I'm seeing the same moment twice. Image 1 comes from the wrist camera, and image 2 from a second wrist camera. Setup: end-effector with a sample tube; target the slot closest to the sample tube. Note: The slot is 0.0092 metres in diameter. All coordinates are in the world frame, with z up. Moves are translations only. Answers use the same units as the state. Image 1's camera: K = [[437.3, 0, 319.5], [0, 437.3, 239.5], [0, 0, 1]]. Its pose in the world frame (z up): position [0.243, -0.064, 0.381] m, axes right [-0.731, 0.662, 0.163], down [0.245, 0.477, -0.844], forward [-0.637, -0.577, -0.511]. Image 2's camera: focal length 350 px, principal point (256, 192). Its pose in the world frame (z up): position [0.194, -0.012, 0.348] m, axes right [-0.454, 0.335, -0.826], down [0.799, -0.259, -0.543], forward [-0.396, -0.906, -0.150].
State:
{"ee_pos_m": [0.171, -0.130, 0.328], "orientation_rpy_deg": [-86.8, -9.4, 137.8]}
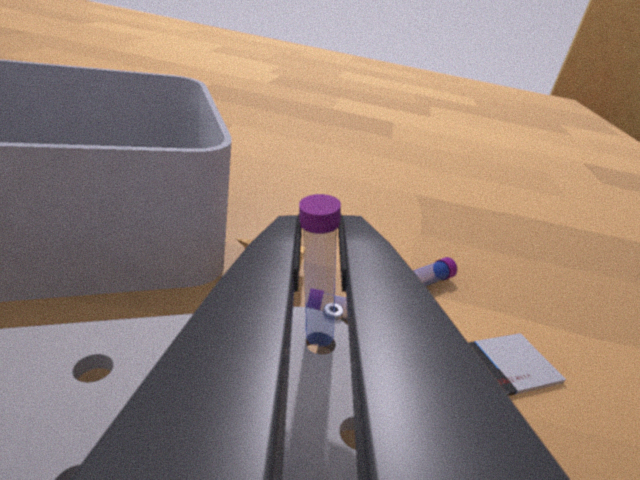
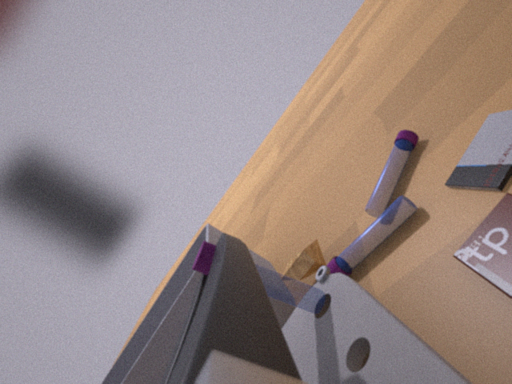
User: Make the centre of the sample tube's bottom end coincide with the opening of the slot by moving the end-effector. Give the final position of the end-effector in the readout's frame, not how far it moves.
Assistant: [0.172, -0.129, 0.327]
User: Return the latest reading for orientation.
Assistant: [-86.8, -9.4, 137.8]
